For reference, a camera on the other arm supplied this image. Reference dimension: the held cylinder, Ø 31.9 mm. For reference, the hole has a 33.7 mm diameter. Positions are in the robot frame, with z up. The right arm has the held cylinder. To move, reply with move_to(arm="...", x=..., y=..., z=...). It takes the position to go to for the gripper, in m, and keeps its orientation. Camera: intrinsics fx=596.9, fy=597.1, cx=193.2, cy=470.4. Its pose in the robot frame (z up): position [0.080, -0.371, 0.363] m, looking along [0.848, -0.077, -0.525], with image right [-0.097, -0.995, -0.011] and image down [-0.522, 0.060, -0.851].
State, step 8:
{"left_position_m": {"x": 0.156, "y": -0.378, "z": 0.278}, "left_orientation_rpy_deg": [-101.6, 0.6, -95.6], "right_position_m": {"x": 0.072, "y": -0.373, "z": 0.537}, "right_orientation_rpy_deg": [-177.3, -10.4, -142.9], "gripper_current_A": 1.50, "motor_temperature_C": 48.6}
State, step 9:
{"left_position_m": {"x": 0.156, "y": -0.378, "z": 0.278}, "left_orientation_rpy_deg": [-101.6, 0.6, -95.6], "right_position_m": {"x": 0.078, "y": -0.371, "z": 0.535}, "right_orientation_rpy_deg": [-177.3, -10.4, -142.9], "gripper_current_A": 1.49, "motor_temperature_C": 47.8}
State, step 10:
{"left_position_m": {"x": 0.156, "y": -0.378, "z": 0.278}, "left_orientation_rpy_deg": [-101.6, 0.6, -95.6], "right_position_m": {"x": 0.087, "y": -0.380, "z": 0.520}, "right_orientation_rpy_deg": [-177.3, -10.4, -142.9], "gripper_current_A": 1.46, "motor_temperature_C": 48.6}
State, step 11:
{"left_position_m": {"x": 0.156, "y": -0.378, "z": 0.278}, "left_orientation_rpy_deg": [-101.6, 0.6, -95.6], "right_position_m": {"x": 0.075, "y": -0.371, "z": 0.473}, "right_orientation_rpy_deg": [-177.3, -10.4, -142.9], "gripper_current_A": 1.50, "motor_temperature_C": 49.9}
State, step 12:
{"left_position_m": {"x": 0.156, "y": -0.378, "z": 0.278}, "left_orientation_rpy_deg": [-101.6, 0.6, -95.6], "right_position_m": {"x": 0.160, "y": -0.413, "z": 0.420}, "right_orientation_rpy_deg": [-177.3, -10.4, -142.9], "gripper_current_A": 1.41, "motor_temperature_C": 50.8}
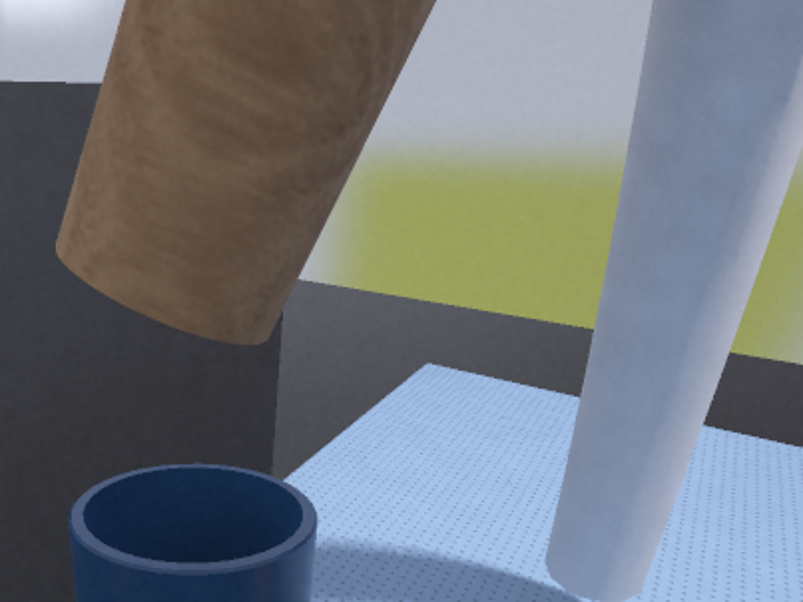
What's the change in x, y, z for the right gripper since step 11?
{"x": 0.085, "y": -0.042, "z": -0.053}

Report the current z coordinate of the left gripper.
0.278
